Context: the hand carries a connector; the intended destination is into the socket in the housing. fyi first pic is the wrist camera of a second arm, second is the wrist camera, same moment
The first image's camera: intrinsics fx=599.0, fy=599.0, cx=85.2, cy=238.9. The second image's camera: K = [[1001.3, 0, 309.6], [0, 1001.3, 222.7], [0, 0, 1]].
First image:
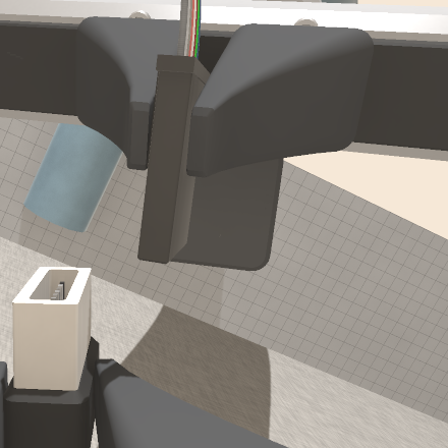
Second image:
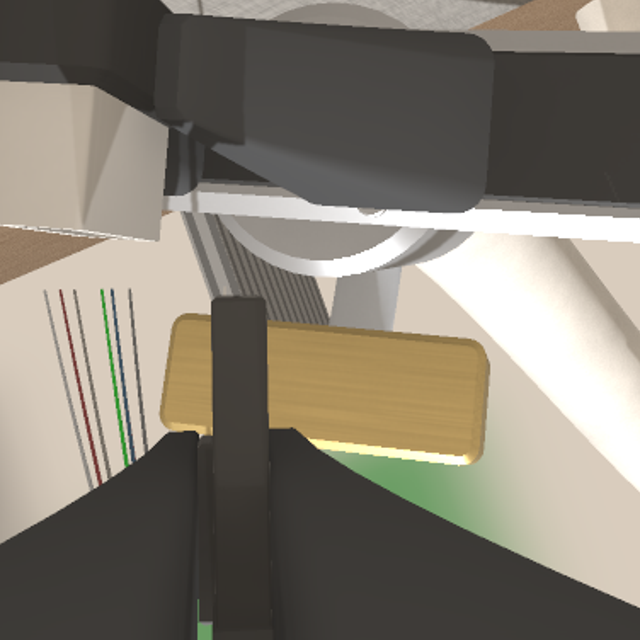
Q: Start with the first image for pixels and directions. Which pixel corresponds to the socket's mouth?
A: x=56, y=283
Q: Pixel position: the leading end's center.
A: x=163, y=251
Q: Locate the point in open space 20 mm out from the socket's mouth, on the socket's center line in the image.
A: x=56, y=151
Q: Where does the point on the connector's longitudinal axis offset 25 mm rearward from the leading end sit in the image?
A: x=184, y=86
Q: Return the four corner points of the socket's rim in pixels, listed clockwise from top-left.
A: x=49, y=269, x=79, y=269, x=65, y=300, x=27, y=299
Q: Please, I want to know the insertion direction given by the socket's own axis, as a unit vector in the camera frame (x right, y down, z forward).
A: [-0.01, 0.99, 0.16]
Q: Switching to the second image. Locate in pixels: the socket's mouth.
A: x=80, y=233
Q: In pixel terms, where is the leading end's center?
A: x=237, y=296
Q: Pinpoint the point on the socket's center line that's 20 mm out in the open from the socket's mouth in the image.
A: x=62, y=444
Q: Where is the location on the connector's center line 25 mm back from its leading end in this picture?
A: x=242, y=579
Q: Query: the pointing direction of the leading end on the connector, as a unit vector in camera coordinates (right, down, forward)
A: [-0.02, -1.00, 0.06]
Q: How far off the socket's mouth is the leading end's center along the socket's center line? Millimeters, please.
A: 5 mm
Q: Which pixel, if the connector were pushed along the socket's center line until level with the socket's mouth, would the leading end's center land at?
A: x=241, y=244
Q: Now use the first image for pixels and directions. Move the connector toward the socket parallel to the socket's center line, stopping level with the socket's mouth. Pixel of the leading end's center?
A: x=163, y=281
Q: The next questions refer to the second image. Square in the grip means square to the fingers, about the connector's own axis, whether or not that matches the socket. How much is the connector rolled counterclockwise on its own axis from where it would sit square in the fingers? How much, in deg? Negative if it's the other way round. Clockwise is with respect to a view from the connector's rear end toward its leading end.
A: 0
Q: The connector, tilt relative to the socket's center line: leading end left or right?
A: left
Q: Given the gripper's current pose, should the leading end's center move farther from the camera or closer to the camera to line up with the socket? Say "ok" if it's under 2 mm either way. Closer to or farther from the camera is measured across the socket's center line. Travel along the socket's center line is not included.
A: farther
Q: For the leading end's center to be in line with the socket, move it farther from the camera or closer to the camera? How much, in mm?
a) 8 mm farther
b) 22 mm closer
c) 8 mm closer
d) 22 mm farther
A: a
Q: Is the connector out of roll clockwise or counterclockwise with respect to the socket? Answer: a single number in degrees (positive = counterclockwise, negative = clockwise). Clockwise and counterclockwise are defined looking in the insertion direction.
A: -12
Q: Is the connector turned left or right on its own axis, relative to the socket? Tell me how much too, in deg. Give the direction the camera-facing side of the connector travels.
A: right, 12 degrees
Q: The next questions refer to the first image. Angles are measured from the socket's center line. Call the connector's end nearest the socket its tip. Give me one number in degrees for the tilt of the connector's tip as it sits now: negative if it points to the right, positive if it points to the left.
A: +5°
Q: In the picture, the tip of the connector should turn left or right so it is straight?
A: right
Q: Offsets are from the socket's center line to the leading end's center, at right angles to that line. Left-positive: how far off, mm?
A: -17 mm
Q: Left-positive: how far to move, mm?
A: 17 mm
